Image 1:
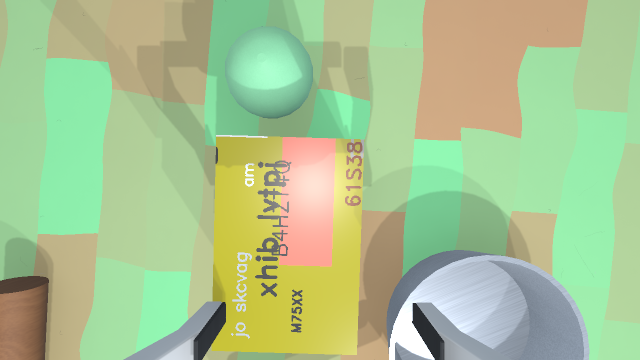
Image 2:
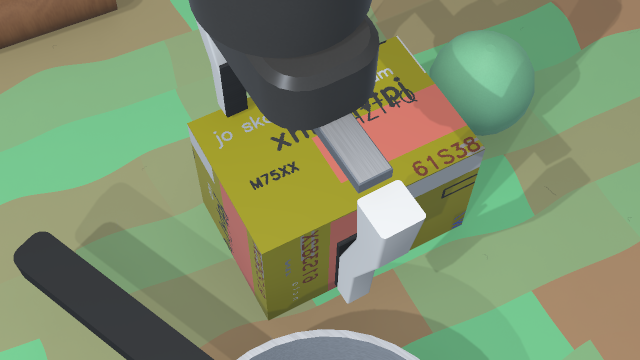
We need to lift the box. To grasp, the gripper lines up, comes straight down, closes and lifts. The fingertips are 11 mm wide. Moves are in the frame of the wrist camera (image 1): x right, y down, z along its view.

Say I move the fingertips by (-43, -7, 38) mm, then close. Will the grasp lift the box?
No
